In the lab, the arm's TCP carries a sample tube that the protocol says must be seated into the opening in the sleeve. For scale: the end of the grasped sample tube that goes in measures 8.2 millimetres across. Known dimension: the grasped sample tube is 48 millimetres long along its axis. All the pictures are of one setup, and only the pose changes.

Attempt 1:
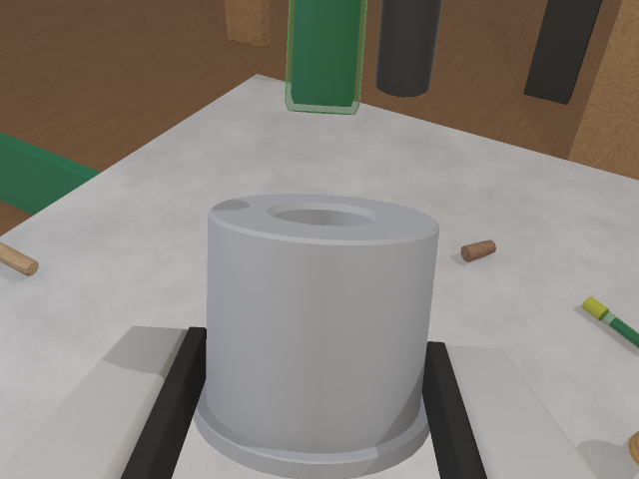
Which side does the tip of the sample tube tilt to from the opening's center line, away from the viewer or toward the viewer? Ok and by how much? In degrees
0 deg
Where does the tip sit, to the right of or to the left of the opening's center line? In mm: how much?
left, 0.9 mm
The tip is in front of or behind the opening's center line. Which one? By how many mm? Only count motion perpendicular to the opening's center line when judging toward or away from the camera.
behind, 0.4 mm
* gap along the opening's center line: 11.1 mm

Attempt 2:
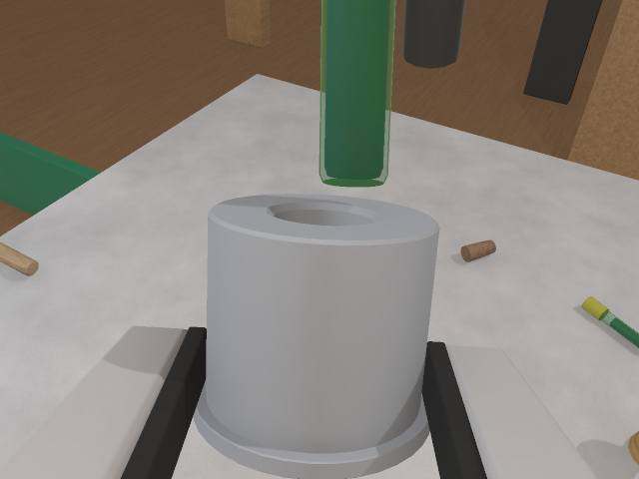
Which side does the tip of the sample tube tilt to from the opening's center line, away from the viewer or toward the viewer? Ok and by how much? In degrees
0 deg
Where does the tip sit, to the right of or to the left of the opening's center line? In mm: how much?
right, 3.1 mm
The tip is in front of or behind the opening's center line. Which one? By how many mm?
behind, 4.3 mm
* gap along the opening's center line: 3.1 mm
